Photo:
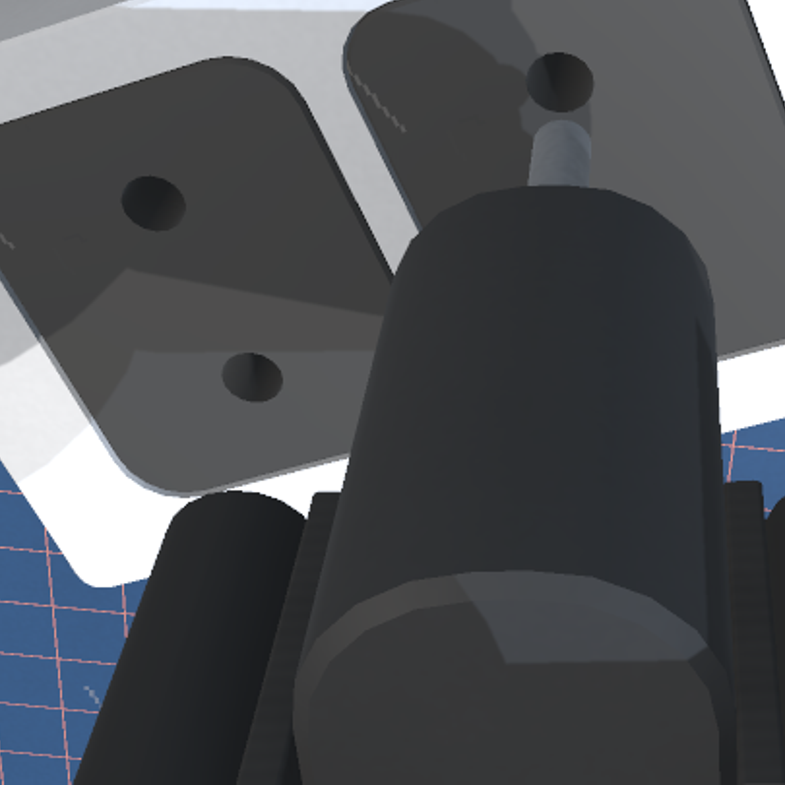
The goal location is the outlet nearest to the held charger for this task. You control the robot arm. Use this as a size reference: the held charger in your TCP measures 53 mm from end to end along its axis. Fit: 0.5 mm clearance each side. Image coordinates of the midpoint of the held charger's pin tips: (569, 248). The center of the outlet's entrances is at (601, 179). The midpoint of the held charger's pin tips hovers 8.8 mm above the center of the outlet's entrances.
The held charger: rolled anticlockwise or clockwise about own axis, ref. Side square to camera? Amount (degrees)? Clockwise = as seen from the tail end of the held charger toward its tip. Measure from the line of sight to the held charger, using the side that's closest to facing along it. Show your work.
Across its tip, its midline runs from (542, 249) to (596, 248)
Square to the camera, that would run from (542, 246) to (596, 251)
So it's rolled about 7° anticlockwise
Final answer: Anticlockwise, 7 deg

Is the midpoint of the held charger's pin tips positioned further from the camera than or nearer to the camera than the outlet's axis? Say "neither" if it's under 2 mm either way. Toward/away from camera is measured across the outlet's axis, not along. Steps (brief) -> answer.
Tip at (569, 248), outlet at (601, 179)
Gap along the axis ≈ 8.8 mm
Pushed straight in, it lands at (578, 189)
Its miss has a component of 12.5 px further from the camera
Scale that way ≈ 10.38 px/mm
Offset = 12.5 / 10.38 = 1.2 mm
Final answer: neither

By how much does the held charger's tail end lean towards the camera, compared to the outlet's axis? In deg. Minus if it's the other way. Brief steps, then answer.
Tip at (569, 248)
30 mm back along its center line: (547, 515)
If it were straight, that would be at (526, 521)
The difference has a component of 7.8 px nearer to the camera
At about 12.33 px/mm, that's 7.8 / 12.33 = 0.6 mm
Its tail end leans asin(0.6 / 30) = 1° that way, so its tip points further from the camera
Final answer: 1

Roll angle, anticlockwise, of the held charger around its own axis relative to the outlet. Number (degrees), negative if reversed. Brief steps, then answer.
Across its tip, its midline runs from (542, 249) to (596, 248)
Matched to the outlet, that would run from (544, 256) to (594, 241)
So it's rolled about 18° clockwise
Final answer: -18

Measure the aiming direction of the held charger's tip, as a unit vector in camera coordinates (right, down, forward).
[0.00, -0.44, 0.90]

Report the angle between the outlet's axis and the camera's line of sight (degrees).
32 deg

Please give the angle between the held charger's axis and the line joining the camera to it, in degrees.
33 deg

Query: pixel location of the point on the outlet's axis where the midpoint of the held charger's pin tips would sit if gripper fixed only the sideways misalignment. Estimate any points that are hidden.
(593, 239)
